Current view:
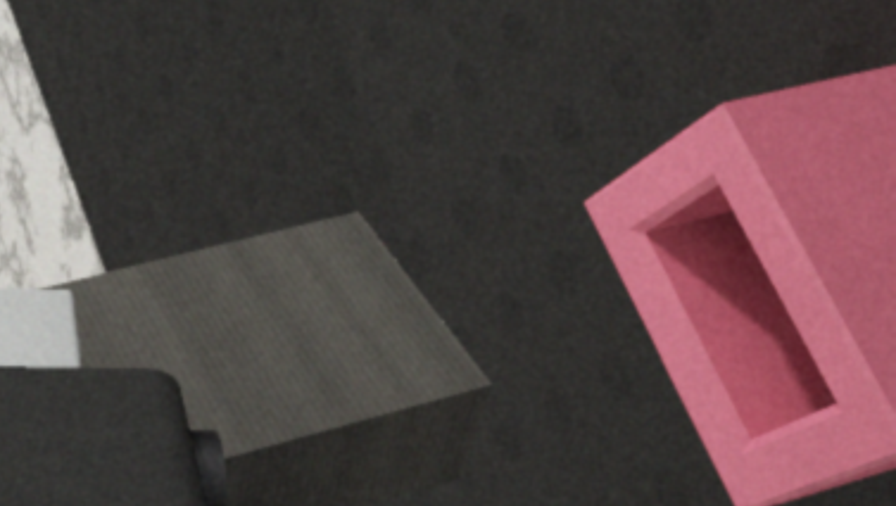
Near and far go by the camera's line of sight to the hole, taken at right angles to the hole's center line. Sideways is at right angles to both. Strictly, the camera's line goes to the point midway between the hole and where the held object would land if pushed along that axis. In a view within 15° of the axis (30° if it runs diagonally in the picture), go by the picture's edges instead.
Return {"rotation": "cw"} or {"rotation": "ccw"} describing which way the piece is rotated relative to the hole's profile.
{"rotation": "ccw"}
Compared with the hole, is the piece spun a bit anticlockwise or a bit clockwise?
anticlockwise
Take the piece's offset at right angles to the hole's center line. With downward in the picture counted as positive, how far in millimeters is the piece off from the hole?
-3.7 mm
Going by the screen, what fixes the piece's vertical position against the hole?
Bring it lower
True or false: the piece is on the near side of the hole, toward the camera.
True
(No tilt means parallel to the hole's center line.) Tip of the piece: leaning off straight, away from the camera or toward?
Toward
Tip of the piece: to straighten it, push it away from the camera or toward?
Away
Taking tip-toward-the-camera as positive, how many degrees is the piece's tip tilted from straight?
2 degrees
